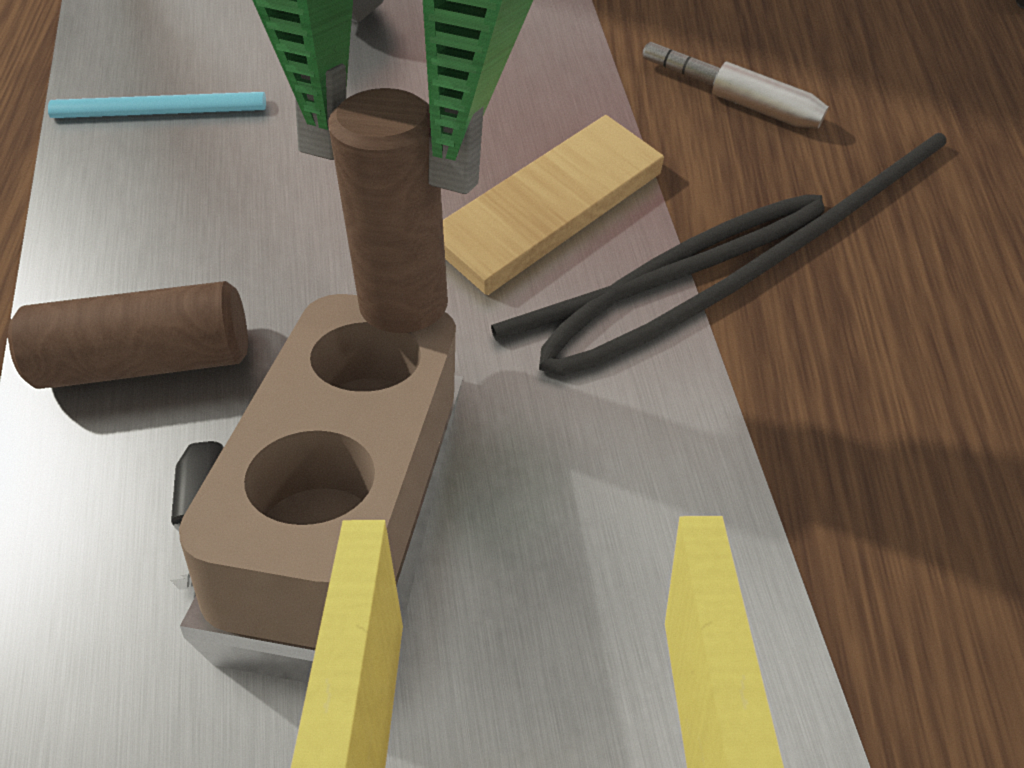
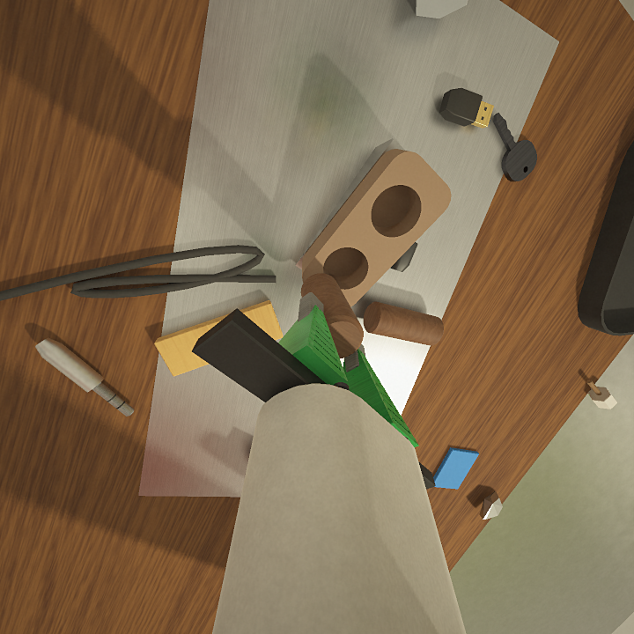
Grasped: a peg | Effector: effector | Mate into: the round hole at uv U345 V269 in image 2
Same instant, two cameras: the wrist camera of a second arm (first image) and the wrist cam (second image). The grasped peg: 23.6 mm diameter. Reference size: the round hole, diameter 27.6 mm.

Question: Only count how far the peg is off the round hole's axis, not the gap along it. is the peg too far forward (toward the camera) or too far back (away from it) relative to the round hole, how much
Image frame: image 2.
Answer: too far back, 10 mm

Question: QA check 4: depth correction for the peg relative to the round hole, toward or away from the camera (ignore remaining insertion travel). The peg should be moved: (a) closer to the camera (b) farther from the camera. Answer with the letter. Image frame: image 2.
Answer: a

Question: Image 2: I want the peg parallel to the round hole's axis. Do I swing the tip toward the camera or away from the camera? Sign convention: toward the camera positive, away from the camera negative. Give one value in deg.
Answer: 4

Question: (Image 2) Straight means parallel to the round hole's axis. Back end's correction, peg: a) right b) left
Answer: b
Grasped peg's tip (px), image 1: (404, 307)
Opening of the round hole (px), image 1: (366, 355)
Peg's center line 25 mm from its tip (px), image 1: (395, 233)
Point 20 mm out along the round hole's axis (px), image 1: (361, 290)
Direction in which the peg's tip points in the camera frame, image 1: [-0.01, 0.67, 0.75]
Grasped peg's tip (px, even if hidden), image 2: (319, 290)
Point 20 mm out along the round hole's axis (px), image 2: (350, 284)
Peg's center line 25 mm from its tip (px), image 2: (326, 307)
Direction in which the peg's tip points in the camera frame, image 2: [-0.15, -0.47, 0.87]
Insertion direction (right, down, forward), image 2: [-0.04, -0.55, 0.84]
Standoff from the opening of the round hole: 1 mm
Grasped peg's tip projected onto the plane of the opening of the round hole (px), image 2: (319, 288)
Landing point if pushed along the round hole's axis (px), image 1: (404, 311)

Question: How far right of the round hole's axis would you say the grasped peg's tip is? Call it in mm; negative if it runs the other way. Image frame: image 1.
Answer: 10

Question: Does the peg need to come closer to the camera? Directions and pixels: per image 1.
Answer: Yes.

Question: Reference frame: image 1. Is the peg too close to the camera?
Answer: No.
